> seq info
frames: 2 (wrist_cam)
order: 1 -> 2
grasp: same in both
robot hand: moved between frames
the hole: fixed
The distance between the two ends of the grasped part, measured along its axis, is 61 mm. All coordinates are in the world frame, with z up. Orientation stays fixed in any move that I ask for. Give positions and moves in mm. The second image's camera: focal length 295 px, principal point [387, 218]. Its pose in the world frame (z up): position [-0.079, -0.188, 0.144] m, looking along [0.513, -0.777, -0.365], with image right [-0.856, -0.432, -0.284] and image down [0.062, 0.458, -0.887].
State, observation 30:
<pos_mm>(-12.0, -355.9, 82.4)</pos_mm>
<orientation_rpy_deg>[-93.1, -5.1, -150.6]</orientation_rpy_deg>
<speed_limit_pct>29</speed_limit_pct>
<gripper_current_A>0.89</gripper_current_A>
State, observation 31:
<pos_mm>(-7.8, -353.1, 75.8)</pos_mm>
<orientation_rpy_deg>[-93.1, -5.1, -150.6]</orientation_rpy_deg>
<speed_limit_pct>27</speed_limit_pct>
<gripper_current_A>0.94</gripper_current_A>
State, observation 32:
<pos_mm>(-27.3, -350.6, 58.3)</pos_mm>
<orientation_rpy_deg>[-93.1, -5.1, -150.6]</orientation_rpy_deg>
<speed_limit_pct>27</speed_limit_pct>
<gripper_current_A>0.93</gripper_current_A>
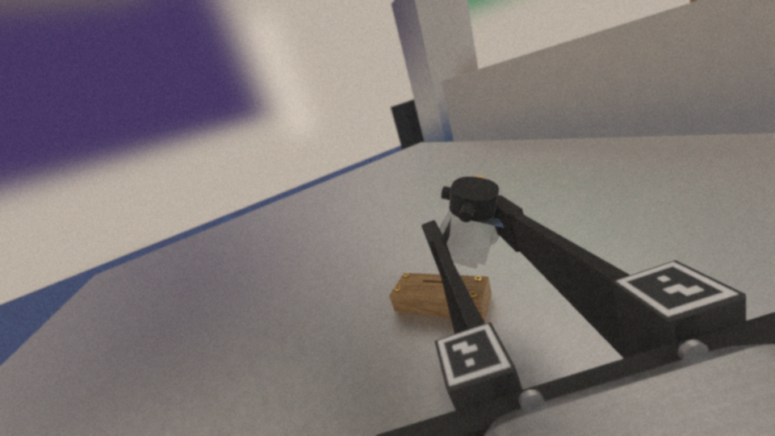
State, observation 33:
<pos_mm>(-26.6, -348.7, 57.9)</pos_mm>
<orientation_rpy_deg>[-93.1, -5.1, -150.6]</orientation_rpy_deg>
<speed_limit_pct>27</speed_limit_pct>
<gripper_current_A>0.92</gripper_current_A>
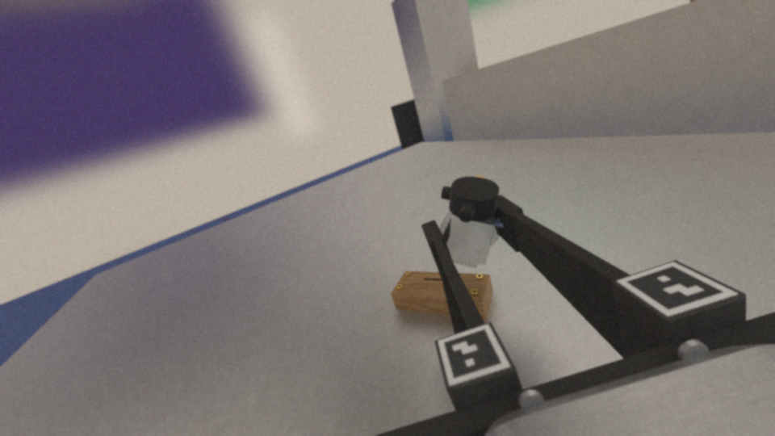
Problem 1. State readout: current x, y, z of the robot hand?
(-26.6, -348.7, 57.9)
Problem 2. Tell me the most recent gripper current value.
0.92 A
